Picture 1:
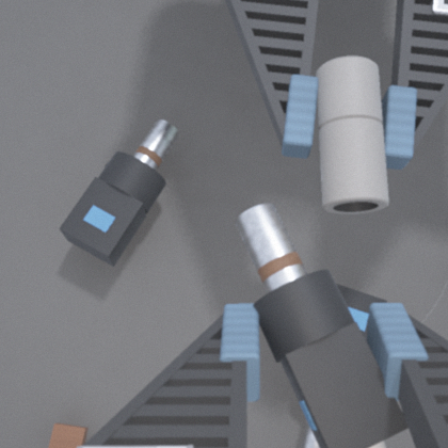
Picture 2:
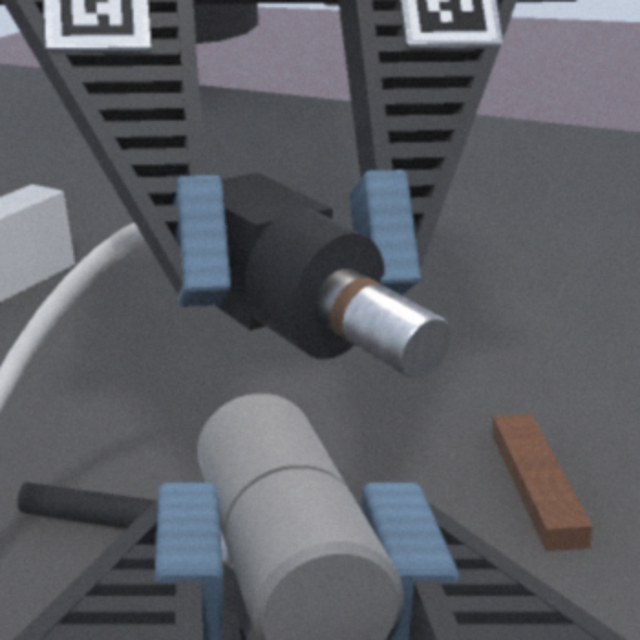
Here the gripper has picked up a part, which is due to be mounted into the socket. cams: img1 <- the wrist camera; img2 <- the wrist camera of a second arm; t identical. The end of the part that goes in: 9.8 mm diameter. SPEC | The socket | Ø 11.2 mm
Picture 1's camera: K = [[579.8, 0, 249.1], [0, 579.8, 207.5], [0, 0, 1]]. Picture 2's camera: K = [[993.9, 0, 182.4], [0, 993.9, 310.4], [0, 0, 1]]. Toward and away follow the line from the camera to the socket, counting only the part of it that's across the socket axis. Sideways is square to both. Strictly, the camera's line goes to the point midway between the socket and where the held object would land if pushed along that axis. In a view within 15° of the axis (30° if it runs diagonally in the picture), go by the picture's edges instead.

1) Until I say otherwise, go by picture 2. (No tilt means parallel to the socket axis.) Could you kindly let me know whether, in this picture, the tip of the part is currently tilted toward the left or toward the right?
The tip is tilted toward the right.

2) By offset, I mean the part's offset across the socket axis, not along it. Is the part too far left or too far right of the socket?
right

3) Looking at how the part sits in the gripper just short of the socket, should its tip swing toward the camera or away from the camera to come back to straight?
Its tip should swing 18.3° toward the camera.

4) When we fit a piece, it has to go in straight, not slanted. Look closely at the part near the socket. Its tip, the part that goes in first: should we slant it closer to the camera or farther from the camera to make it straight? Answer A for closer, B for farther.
A

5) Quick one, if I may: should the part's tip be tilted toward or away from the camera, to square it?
Toward
